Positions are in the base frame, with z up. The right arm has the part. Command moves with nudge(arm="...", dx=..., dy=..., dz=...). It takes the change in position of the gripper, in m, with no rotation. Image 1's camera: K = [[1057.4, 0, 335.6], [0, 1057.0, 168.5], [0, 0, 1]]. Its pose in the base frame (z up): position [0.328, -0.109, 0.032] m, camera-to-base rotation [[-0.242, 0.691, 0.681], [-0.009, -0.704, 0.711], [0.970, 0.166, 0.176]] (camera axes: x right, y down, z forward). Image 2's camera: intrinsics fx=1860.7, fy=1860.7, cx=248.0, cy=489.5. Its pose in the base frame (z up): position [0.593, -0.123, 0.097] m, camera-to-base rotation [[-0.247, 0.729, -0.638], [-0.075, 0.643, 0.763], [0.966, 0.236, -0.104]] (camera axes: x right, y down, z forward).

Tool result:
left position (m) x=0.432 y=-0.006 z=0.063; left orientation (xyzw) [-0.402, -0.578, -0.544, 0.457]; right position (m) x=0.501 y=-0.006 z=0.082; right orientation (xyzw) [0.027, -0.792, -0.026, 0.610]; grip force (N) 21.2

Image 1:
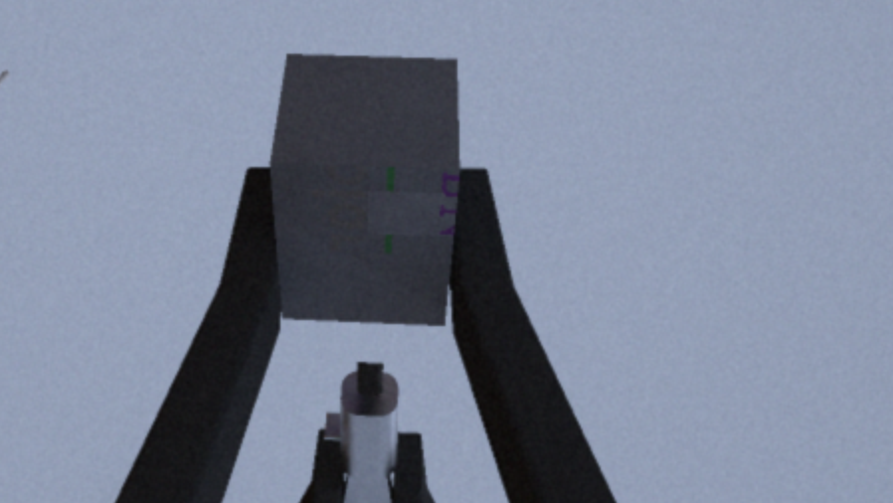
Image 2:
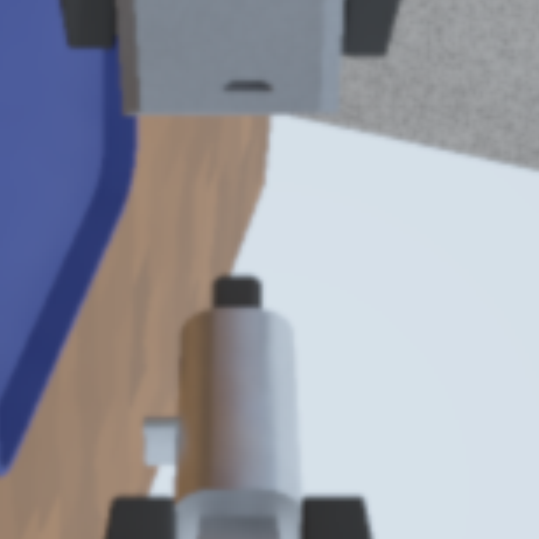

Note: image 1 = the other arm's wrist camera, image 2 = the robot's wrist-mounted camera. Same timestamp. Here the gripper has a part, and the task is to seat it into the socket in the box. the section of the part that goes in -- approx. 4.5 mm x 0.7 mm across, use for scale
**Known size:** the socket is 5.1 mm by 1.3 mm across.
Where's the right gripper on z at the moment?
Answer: 0.082

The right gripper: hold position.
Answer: nudge(arm="right", dx=0.000, dy=0.000, dz=0.000)
